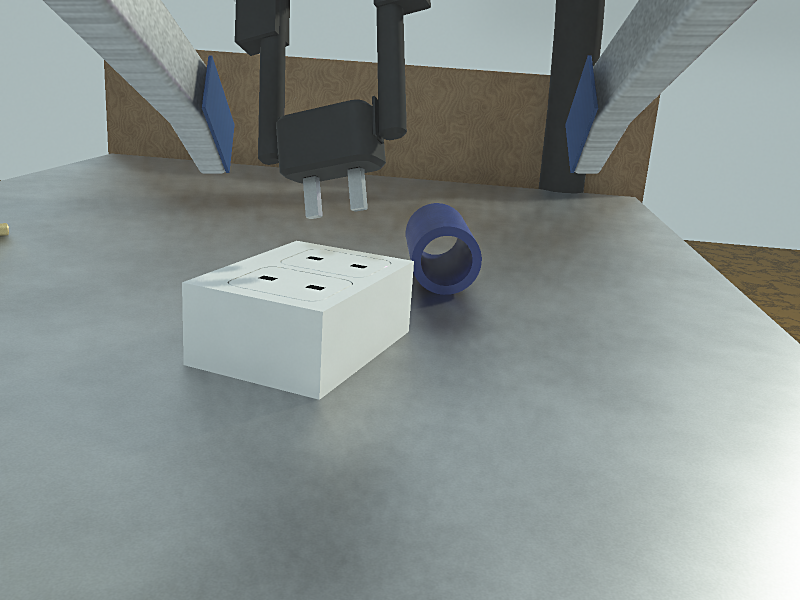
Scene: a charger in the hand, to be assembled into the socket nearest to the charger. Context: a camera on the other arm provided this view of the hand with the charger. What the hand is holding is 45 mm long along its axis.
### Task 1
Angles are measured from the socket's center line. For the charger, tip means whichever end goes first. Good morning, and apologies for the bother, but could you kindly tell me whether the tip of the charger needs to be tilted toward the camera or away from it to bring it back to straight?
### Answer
Away

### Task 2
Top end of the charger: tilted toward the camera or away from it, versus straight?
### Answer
Away

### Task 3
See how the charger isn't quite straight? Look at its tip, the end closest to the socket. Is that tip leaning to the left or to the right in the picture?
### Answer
Right

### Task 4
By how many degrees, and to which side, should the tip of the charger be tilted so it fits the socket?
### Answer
7° to the left

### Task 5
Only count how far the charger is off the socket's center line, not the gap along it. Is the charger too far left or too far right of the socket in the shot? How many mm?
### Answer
Left, 0.9 mm

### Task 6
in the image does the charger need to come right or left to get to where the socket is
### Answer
right

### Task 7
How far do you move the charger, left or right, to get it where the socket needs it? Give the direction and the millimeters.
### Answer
0.9 mm right
